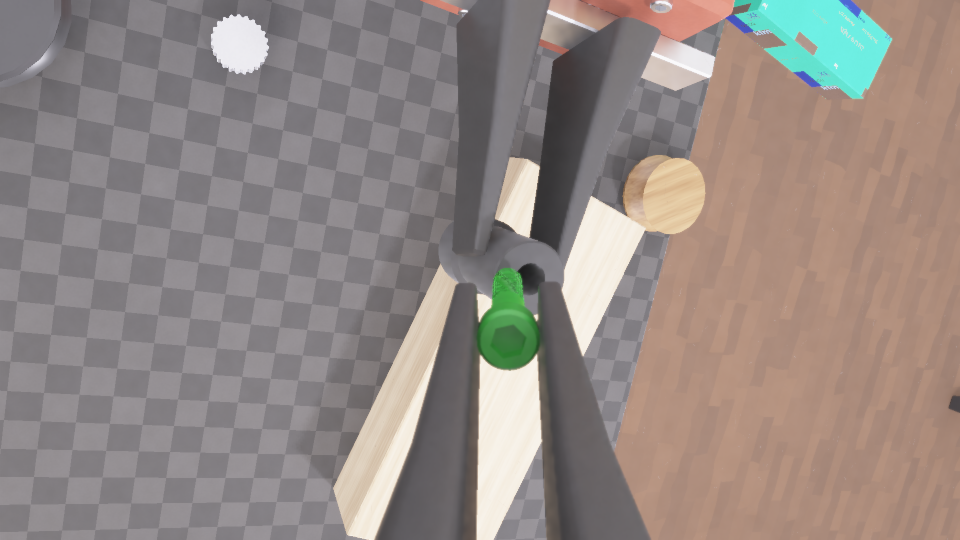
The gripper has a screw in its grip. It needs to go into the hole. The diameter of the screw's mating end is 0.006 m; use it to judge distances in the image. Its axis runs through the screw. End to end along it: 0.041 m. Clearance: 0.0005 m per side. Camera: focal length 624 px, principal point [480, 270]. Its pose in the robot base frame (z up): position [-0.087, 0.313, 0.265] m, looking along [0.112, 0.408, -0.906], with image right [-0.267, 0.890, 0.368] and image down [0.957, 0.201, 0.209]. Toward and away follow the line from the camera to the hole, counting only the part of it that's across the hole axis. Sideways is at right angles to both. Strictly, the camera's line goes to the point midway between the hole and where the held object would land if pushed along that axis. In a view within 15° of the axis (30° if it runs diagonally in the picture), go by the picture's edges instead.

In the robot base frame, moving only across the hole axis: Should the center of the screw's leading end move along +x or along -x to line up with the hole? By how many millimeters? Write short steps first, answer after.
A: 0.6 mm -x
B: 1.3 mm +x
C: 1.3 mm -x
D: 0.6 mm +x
Move down in the image ≈ -2.7 mm, along [0.97, -0.25, -0.01]
Move farther from the camera ≈ 5.1 mm, along [0.25, 0.97, 0.06]
x: -2.7 × 0.97 + 5.1 × 0.25 = -1.3 mm
So: C
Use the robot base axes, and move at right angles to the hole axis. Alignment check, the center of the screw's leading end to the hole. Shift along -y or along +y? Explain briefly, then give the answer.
Move down in the image ≈ -2.7 mm, along [0.97, -0.25, -0.01]
Move farther from the camera ≈ 5.1 mm, along [0.25, 0.97, 0.06]
y: -2.7 × -0.25 + 5.1 × 0.97 = 5.6 mm
So: +y
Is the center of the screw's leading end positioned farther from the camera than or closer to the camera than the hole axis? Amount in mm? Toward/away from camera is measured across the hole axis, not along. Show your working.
Tip at [507, 281], hole at [530, 279]
Gap along the axis ≈ 1.5 mm
Pushed straight in, it lands at [504, 279]
Its miss has a component of 21.8 px closer to the camera
Scale that way ≈ 4.28 px/mm
Offset = 21.8 / 4.28 = 5.1 mm
So: closer, 5.1 mm
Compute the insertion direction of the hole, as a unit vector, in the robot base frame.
[0.01, 0.06, -1.00]
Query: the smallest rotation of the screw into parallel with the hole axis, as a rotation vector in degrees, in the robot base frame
[-20, -5, -1]
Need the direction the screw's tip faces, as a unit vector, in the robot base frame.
[-0.09, 0.40, -0.91]
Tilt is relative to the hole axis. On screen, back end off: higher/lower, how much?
Lower, 10°
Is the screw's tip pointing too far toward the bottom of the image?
No
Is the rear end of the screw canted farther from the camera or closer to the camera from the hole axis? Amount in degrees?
closer, 18°
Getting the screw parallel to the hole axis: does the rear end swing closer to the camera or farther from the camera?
farther
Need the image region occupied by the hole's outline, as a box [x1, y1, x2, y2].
[514, 263, 545, 295]
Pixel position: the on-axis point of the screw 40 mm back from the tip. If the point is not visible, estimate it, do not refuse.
[508, 339]
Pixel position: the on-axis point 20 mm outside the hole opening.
[572, 301]
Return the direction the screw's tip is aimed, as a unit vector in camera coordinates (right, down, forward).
[0.04, -0.19, 0.98]
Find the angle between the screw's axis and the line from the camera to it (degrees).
12°
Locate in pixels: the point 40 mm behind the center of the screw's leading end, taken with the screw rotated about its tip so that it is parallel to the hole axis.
[602, 336]
